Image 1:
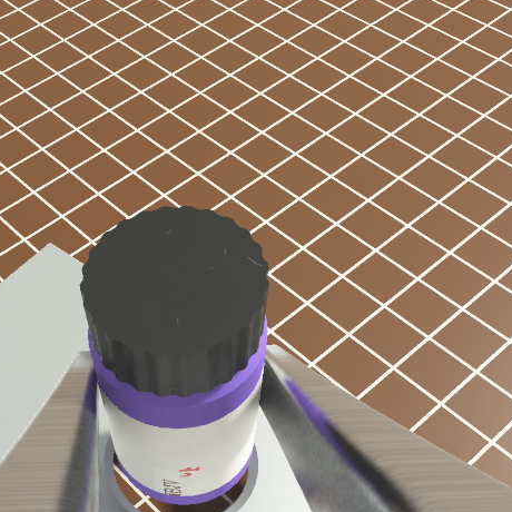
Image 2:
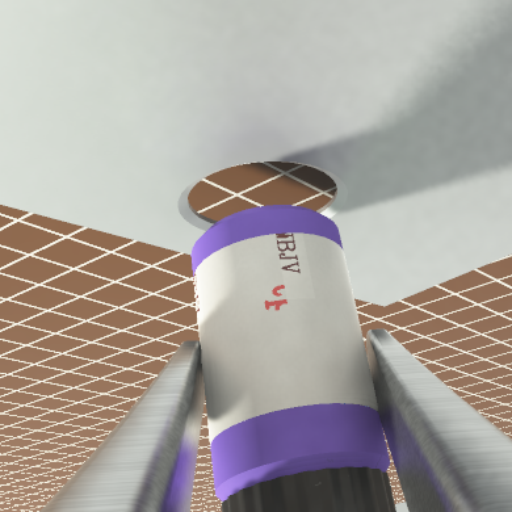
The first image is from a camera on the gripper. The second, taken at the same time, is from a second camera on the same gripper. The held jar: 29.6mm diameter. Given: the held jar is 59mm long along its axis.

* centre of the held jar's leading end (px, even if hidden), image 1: (183, 443)
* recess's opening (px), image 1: (180, 459)
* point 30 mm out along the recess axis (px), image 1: (187, 387)
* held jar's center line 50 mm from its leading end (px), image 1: (175, 310)
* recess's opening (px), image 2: (263, 202)
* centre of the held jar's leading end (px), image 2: (264, 237)
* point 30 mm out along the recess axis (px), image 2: (274, 351)
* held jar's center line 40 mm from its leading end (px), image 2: (298, 450)
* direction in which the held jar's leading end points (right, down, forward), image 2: [-0.15, -0.76, 0.63]
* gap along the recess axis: 7.8 mm
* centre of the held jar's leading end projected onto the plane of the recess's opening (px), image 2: (261, 201)
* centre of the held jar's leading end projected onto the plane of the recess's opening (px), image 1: (181, 460)
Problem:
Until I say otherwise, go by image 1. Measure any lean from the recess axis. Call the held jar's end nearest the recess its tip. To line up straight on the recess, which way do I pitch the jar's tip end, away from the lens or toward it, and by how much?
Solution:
Toward the lens, 4°
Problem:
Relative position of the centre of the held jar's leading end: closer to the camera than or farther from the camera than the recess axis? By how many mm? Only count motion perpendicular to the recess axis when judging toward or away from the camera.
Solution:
closer, 0.3 mm
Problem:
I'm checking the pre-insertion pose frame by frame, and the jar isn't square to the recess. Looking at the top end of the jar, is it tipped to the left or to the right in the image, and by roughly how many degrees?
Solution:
To the left, about 4°
